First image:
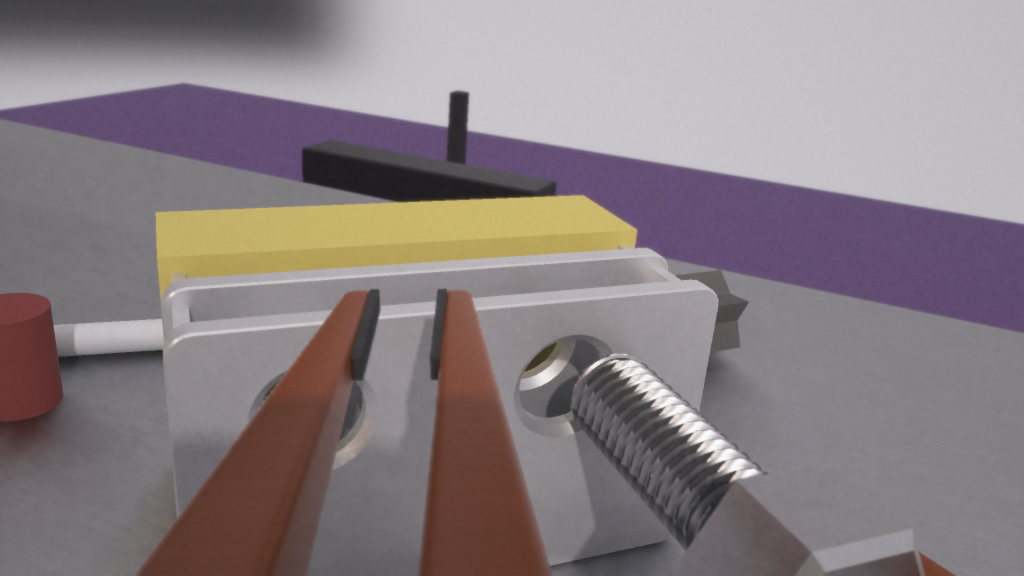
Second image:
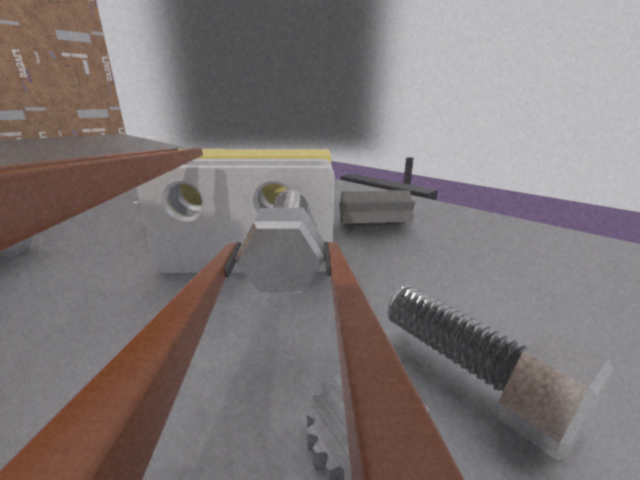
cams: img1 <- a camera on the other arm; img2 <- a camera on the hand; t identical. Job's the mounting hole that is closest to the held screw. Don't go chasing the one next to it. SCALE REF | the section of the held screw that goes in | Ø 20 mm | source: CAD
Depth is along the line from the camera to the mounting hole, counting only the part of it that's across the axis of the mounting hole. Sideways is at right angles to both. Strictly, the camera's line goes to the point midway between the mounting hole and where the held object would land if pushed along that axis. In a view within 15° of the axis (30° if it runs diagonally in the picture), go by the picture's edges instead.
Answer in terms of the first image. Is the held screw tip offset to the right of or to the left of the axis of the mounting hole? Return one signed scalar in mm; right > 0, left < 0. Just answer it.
5.8
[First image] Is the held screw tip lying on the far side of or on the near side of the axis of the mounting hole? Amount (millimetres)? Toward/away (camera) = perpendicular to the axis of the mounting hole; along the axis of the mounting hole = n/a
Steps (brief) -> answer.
The first image: tip at (608, 391), mounting hole at (567, 387)
The second image: tip at (291, 205), mounting hole at (273, 201)
Let g be the gap along the axis, d the offset away from the first image's camera, and s the offset to the right in the first image
s ≈ 5.8 mm
In the first image it looks 6.8 mm out along the axis: 0.63 g + 0.77 d - 0.02 s = 6.8
In the second image it looks 10.4 mm across the axis (right is positive): 0.9 d + 0.43 s = 10.4
Solving: g = 0.2 mm, d = 8.8 mm
Answer: 8.8 mm to the far side
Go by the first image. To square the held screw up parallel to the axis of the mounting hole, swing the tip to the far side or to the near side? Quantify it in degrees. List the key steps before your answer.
Tip at (608, 391)
50 mm back along its center line: (747, 533)
If it were straight, that would be at (748, 534)
The difference has a component of 1.7 px to the near side
At about 3.79 px/mm, that's 1.7 / 3.79 = 0.4 mm
Its tail end leans asin(0.4 / 50) = 0° that way
Answer: 0°
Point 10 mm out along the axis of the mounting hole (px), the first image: (588, 410)
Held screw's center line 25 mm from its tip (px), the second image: (288, 219)
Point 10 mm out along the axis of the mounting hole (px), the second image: (272, 206)
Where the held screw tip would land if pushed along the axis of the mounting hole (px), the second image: (291, 205)
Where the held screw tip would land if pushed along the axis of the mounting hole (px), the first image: (608, 391)
